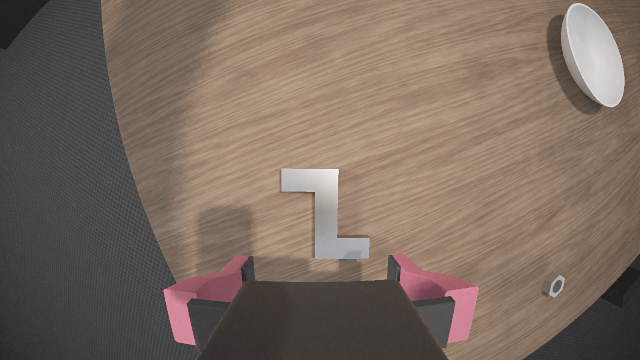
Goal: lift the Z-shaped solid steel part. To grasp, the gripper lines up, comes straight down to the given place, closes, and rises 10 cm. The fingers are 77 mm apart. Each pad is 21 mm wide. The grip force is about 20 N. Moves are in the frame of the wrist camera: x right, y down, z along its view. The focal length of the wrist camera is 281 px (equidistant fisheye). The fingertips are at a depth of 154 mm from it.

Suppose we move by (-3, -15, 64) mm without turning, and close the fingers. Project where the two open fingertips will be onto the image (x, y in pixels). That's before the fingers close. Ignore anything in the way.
(269, 228) and (366, 227)

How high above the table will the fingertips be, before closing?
15 mm

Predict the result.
The fingers miss it, and close on air.

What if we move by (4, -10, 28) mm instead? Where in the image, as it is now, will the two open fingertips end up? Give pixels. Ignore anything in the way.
(269, 246) and (384, 244)

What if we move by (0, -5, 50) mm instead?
(269, 244) and (372, 243)

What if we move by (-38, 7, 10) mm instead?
(202, 274) and (321, 279)

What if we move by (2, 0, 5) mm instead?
(259, 269) and (387, 268)

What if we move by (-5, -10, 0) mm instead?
(245, 255) and (379, 255)

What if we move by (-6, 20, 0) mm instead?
(247, 303) and (375, 303)

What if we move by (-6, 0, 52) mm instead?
(262, 250) and (363, 250)

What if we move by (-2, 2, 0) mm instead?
(251, 275) and (383, 274)
